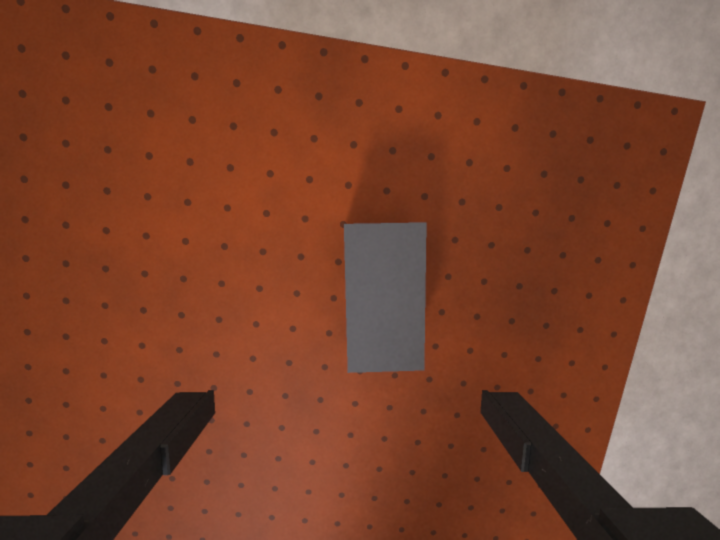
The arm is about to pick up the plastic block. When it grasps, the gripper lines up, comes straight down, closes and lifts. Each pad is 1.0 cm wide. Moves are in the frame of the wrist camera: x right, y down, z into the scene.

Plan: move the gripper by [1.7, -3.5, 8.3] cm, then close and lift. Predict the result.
It's held firmly, and lifts cleanly.

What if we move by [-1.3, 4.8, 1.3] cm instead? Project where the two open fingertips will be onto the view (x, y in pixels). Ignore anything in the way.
[200, 499] and [439, 497]

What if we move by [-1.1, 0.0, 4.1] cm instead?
[233, 366] and [429, 366]

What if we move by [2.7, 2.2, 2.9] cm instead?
[300, 420] and [510, 419]

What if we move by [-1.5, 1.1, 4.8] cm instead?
[231, 381] and [419, 381]

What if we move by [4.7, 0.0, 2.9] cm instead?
[342, 374] and [552, 375]

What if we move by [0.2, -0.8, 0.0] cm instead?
[220, 379] and [485, 379]
